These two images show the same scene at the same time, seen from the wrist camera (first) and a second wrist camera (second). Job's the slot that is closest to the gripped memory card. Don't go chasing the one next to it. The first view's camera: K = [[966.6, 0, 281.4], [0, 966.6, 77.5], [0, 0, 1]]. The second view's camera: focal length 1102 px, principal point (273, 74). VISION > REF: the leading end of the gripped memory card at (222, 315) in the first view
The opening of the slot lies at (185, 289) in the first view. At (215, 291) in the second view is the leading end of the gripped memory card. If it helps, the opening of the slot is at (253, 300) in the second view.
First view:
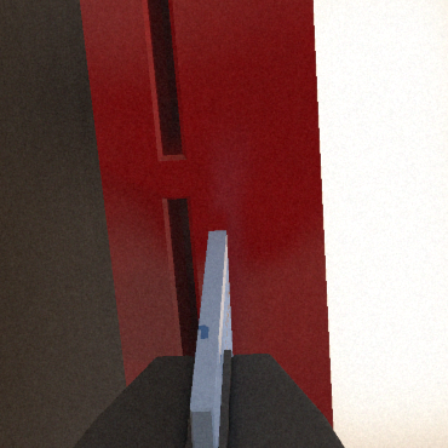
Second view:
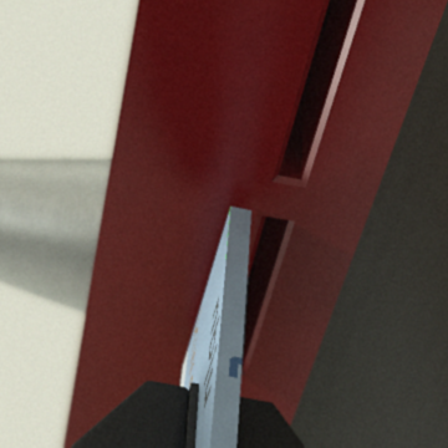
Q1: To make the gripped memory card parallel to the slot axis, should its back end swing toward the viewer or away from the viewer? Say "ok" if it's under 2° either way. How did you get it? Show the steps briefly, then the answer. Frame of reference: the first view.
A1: If it were straight, the gripped memory card would be seen about 31° from end-on
It's seen about 34° from end-on
Its back end leans 34 - 31 = 3° away from the viewer, so its leading end points toward the viewer
Answer: Toward
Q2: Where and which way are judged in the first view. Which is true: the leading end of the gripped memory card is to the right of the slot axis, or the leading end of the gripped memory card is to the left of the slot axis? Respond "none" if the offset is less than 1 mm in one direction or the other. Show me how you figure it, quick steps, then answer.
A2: Leading end at (222, 315), slot at (185, 289)
Gap along the axis ≈ 2.2 mm
Pushed straight in, it lands at (223, 306)
Its miss has a component of 39.7 px to the right
Scale that way ≈ 8.0 px/mm
Offset = 39.7 / 8.0 = 5.0 mm
Answer: Right
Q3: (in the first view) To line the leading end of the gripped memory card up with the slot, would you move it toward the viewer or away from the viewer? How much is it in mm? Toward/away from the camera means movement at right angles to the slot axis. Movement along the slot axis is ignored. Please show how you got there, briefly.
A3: The first view: leading end at (222, 315), slot at (185, 289)
The second view: leading end at (215, 291), slot at (253, 300)
Let g be the gap along the axis, d the offset away from the first view's camera, and s the offset to the right in the first view
s ≈ 5.0 mm
In the first view it looks 2.5 mm out along the axis: 0.5 g + 0.87 d - 0.03 s = 2.5
In the second view it looks -0.6 mm out along the axis: 0.74 g - 0.63 d - 0.22 s = -0.6
Solving: g = 2.2 mm, d = 1.8 mm
Answer: 1.8 mm toward
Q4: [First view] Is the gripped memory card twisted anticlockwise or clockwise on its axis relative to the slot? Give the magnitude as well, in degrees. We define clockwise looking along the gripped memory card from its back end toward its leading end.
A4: 2° clockwise
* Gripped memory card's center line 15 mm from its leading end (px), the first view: (216, 395)
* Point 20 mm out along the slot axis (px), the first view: (169, 386)
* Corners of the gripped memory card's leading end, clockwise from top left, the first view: (208, 230), (226, 229), (234, 395), (218, 395)
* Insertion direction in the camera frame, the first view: [-0.02, -0.30, 0.95]
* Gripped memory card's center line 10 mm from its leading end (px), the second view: (208, 364)
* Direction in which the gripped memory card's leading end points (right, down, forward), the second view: [0.02, -0.55, 0.83]
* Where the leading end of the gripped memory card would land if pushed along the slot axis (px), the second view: (216, 276)
